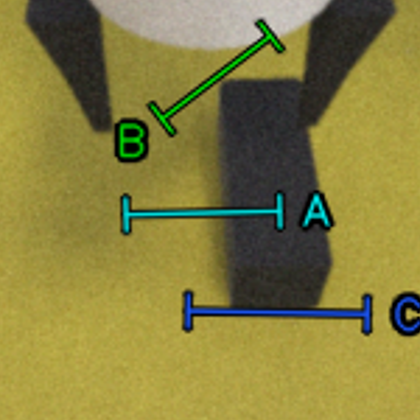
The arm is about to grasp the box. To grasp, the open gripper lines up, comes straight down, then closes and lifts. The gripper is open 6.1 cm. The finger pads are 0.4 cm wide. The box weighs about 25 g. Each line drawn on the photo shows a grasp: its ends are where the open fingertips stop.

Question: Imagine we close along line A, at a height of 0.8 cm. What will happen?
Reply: A finger hits the box on the way in.
